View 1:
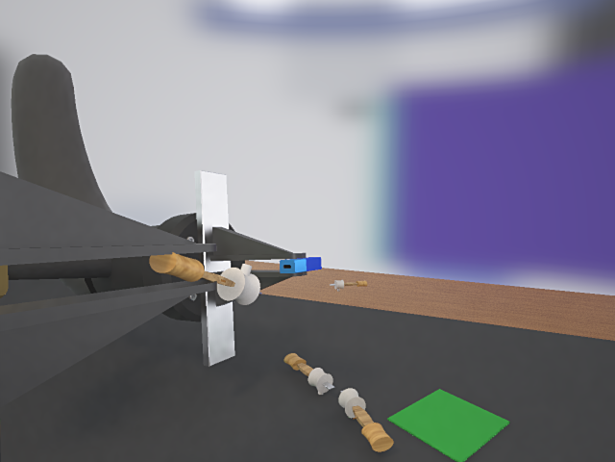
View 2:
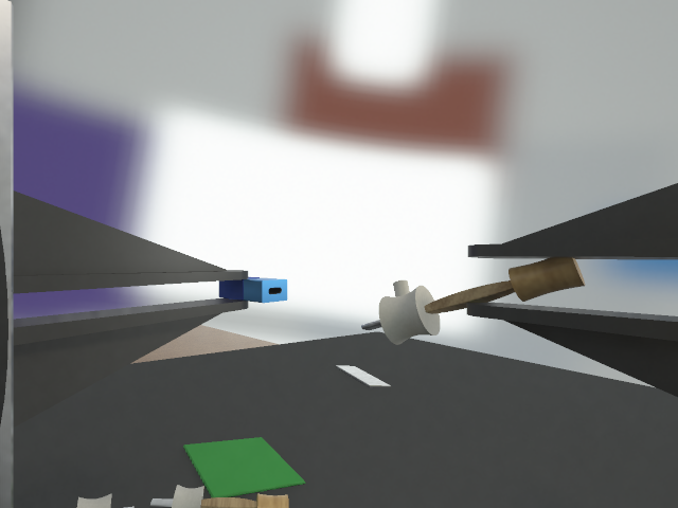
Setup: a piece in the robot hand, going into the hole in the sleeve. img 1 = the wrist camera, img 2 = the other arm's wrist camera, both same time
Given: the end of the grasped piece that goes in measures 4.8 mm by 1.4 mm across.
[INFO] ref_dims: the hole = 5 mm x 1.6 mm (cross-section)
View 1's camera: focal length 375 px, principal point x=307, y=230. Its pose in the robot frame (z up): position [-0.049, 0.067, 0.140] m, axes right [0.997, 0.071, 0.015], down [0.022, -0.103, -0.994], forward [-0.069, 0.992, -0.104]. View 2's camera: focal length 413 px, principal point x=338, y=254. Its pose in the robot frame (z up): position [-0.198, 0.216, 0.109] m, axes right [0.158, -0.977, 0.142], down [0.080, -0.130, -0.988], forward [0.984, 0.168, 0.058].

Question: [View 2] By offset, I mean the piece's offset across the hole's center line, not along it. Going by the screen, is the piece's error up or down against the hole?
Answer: The error is down on the screen.

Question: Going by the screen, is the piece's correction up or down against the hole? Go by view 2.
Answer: The correction is up on the screen.

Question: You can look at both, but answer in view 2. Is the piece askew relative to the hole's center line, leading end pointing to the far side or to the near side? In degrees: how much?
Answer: 6° to the near side

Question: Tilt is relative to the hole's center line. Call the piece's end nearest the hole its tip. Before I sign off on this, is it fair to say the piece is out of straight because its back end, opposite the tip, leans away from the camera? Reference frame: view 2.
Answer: Yes

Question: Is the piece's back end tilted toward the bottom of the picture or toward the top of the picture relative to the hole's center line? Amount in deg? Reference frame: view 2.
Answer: 20° up

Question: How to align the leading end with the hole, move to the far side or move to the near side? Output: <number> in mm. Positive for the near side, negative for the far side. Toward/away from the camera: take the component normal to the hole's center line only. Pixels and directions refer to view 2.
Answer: 9

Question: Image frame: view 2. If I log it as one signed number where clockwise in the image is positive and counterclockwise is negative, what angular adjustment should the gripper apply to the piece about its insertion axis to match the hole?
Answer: -12°

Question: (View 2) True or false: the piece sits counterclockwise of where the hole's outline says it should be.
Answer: False.
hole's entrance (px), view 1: x=287, y=266
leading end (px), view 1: x=257, y=293
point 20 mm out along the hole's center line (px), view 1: x=260, y=270
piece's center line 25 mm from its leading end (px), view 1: x=221, y=280
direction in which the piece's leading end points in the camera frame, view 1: [0.45, 0.33, 0.83]
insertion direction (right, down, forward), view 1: [0.59, -0.01, 0.80]
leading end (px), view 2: x=365, y=327
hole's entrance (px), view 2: x=275, y=290
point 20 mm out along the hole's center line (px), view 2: x=320, y=295
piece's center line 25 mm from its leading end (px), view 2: x=449, y=304
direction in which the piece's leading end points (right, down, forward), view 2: [-0.80, 0.33, 0.50]
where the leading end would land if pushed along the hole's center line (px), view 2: x=293, y=316
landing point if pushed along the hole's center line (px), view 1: x=299, y=284

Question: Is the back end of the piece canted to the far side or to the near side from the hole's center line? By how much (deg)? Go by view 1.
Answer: 12° to the near side

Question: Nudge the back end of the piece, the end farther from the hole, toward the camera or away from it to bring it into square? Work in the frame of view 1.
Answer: Away from it
